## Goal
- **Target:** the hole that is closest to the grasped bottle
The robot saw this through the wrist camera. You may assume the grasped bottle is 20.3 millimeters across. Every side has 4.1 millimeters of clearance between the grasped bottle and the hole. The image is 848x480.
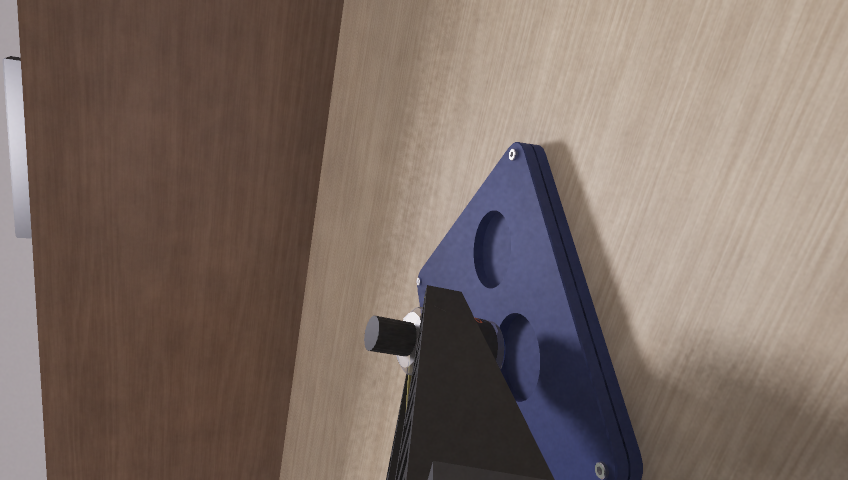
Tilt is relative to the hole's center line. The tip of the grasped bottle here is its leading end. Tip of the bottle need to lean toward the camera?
Yes

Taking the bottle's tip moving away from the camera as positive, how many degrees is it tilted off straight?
7.3°

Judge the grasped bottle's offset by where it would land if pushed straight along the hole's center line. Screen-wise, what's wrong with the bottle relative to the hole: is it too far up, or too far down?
It's too far up on the screen.

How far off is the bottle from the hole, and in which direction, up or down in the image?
1.3 mm up

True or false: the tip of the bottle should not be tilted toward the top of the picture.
False

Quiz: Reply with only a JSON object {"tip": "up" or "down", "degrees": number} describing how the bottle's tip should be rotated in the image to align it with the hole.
{"tip": "up", "degrees": 8.8}
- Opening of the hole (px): (515, 356)
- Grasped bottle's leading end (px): (489, 353)
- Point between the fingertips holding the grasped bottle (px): (433, 330)
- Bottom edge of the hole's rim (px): (518, 401)
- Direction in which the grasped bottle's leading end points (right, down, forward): [0.86, 0.23, 0.45]
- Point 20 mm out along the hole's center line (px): (460, 358)
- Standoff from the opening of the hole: 9.6 mm
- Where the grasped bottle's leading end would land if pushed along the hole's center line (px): (515, 352)
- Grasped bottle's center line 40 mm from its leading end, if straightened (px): (369, 356)
